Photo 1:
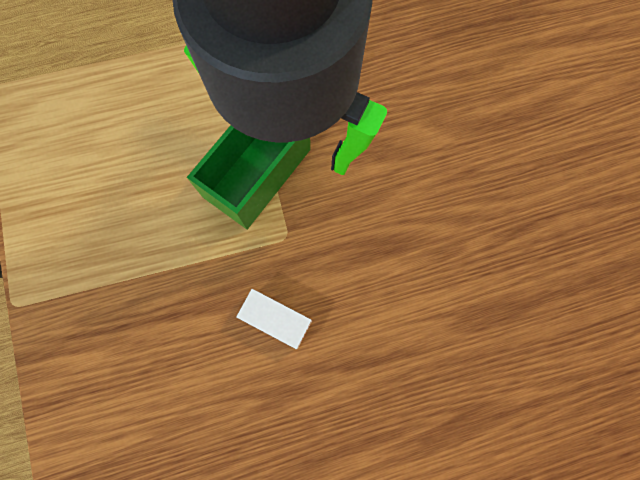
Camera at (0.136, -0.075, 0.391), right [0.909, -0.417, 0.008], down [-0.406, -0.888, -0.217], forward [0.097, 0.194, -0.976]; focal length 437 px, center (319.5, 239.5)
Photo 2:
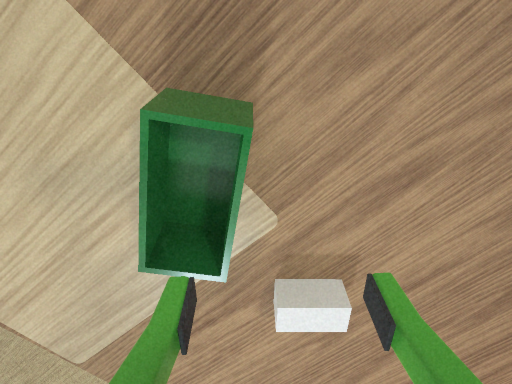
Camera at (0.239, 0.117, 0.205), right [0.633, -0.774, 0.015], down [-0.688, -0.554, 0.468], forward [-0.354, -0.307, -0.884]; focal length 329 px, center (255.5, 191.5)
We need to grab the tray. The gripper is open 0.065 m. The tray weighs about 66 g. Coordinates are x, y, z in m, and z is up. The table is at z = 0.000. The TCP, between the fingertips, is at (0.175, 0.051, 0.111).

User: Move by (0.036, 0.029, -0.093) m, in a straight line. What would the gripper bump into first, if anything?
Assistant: The tray
